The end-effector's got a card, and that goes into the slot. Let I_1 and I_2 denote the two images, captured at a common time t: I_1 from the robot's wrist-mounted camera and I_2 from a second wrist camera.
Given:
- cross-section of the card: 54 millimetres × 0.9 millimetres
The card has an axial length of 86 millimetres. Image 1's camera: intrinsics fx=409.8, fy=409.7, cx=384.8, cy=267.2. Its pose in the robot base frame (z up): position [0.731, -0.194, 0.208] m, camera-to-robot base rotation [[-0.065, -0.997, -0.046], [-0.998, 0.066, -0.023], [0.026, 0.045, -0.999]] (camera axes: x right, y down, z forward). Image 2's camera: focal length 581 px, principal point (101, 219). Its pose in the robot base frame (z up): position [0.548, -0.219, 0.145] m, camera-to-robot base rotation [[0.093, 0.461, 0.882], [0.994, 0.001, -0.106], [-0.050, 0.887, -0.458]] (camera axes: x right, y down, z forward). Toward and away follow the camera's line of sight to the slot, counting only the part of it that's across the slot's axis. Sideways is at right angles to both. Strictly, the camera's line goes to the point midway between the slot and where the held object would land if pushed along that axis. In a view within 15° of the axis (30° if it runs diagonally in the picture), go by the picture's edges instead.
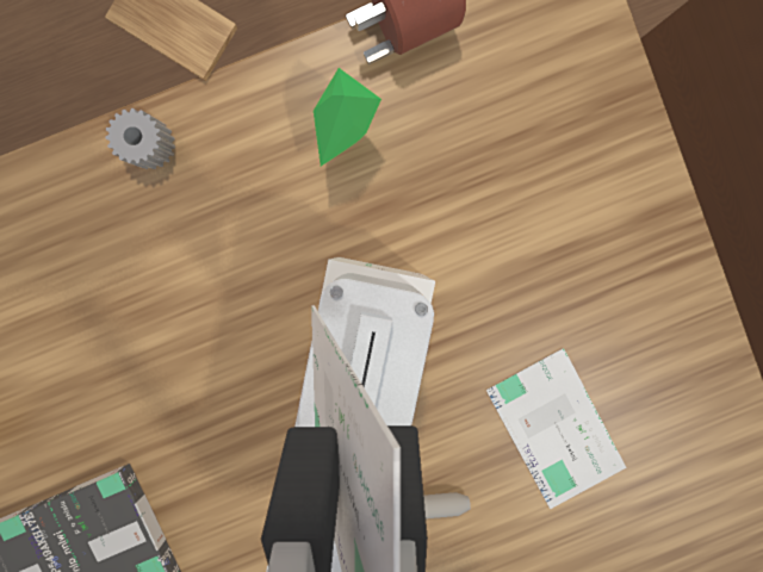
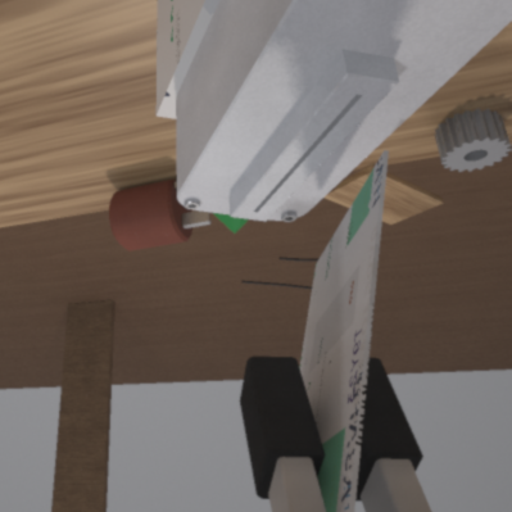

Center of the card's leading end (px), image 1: (314, 384)
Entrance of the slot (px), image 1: (358, 405)
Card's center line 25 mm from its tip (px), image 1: (326, 419)
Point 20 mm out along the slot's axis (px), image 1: (356, 430)
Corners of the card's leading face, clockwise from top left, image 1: (311, 309), (314, 309), (318, 455), (315, 455)
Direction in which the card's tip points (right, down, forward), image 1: [-0.29, -0.13, 0.95]
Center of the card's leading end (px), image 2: (346, 215)
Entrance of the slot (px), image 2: (299, 162)
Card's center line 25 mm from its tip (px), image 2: (335, 299)
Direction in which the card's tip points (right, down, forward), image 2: [0.32, -0.81, 0.50]
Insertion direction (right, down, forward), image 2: [0.05, -0.89, 0.46]
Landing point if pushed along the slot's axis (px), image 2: (342, 186)
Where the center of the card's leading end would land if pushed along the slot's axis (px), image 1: (318, 376)
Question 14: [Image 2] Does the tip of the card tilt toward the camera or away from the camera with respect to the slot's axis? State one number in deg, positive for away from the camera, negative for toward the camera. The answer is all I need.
10
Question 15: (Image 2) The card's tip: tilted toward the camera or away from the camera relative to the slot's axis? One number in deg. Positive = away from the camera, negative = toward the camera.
10
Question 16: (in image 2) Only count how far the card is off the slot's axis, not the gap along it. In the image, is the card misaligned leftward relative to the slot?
No
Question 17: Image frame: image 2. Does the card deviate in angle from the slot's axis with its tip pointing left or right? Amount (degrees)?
13° right
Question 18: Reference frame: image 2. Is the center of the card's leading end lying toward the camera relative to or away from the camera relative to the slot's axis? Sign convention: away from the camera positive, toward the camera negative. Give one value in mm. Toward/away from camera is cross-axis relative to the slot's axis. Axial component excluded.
15
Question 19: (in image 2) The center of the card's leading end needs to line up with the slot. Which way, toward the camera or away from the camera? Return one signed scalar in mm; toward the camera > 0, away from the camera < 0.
15
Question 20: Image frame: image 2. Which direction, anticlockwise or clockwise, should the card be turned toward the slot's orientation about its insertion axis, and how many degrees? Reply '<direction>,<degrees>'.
clockwise,13
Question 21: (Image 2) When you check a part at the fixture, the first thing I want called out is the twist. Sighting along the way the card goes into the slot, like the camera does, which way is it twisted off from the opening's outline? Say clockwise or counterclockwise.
counterclockwise
